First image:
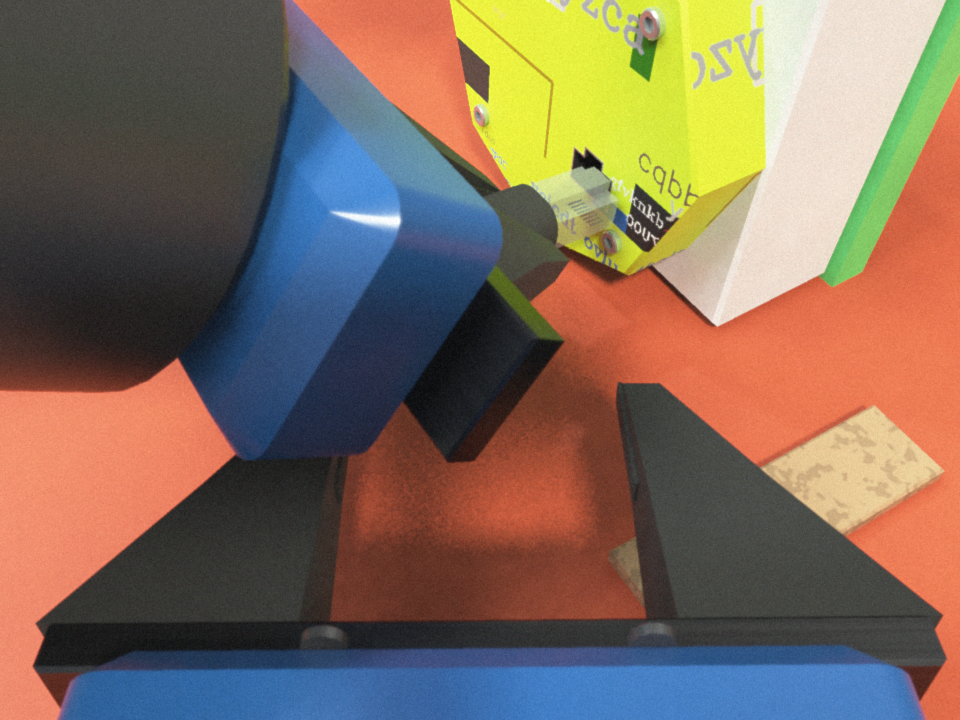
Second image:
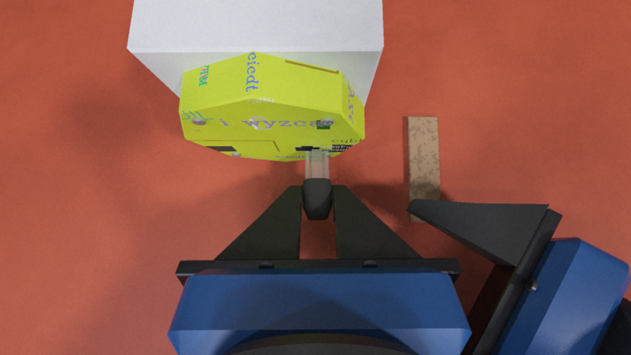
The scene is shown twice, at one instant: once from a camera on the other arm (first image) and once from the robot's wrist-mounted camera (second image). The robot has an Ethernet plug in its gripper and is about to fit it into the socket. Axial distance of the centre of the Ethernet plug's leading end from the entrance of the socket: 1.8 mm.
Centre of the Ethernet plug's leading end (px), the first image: (597, 196)
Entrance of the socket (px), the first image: (590, 179)
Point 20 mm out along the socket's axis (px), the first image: (506, 212)
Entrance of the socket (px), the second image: (307, 149)
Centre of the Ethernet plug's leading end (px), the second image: (316, 152)
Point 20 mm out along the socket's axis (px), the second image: (306, 187)
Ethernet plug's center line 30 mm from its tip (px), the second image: (317, 211)
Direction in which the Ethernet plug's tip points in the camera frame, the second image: [-0.01, -0.96, 0.27]
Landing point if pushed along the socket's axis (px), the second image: (316, 149)
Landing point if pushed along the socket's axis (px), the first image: (605, 193)
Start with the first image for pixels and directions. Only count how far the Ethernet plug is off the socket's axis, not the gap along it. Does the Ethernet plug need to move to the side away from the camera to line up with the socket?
Yes
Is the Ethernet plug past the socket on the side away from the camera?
No
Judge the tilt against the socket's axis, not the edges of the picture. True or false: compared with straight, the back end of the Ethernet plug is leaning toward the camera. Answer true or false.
true
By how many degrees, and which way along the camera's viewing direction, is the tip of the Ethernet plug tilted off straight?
4° away from the camera
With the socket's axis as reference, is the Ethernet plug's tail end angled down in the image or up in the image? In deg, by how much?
Up, 2°
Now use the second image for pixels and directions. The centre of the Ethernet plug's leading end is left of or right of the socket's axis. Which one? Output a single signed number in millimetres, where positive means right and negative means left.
+5
